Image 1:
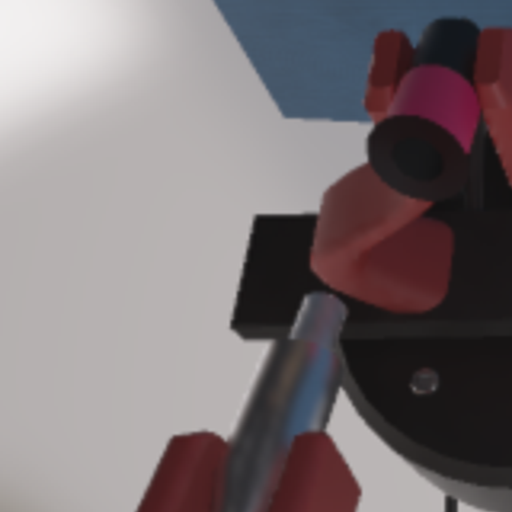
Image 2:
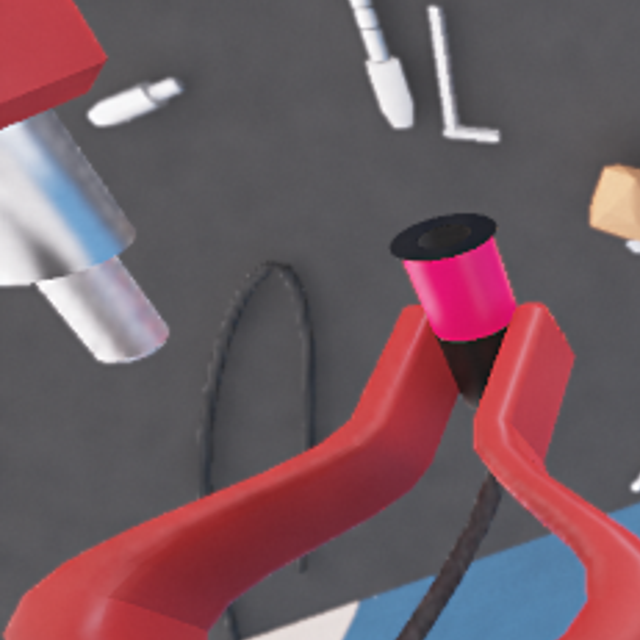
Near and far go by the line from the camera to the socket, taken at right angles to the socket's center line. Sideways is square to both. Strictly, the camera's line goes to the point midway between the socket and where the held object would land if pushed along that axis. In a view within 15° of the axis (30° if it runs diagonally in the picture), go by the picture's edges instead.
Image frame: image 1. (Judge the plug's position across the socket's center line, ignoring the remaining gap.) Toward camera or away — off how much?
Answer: 28.6 mm away from the camera.
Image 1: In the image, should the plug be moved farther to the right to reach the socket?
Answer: Yes
